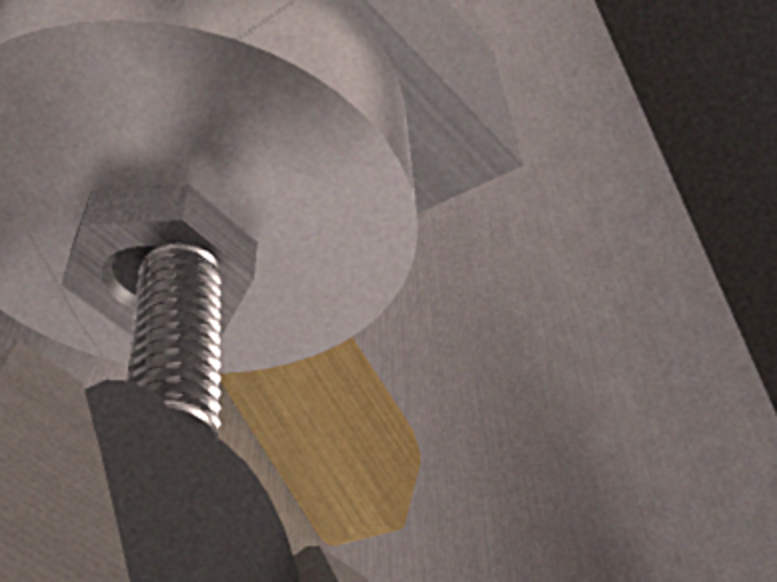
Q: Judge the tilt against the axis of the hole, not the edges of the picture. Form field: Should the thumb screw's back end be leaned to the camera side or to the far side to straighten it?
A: The back end should be leaned 6° to the far side.

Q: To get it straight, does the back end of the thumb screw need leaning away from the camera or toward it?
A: Away from the camera

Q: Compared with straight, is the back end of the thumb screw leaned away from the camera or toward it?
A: Toward the camera

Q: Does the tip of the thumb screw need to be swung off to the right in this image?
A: Yes.

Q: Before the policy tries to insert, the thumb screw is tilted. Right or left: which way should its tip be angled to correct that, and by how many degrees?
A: Right, 4 degrees

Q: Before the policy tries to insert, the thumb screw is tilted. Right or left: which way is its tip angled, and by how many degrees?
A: Left, 4 degrees

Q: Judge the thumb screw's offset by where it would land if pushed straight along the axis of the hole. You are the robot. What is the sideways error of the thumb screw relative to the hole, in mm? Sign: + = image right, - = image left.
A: +2 mm

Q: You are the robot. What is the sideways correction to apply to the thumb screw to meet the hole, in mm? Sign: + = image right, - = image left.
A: -2 mm

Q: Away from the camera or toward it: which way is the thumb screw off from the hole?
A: toward
